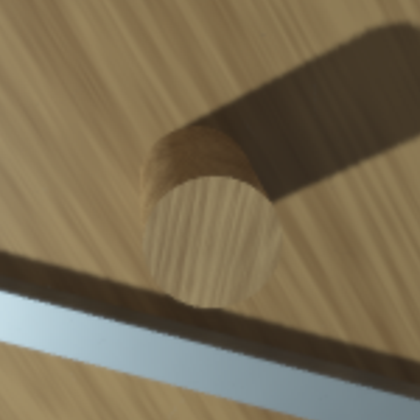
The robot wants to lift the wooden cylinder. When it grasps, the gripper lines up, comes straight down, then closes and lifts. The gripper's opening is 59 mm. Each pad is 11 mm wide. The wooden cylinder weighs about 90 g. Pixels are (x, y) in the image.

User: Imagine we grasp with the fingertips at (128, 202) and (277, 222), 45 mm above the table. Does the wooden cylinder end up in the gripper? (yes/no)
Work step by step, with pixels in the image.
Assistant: Way in: clear.
The fingers overlap it by 33 mm from their tips.
Width at the pads: 48 mm
Once gripped, the pads press on it head-on.
Weight: about 90 g
Center of mass: (203, 208), 0 mm horizontally from the middle of where it's gripped
The pads can hold that.
Answer: yes
